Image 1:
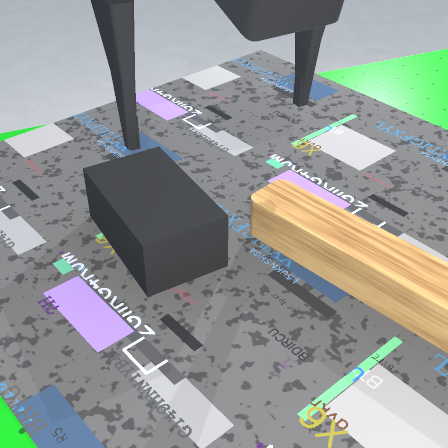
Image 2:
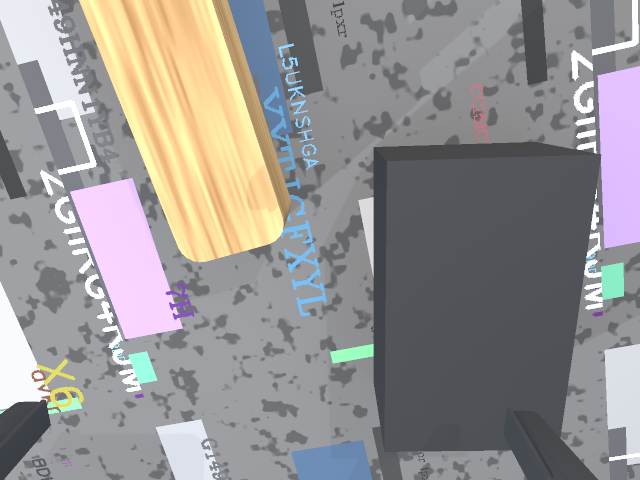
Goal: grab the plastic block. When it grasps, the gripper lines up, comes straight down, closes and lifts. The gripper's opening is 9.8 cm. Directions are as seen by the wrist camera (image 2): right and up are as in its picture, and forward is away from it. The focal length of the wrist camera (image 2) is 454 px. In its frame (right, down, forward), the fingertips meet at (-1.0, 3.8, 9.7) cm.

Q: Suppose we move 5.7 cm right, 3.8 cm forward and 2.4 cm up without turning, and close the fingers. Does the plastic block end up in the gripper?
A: Yes
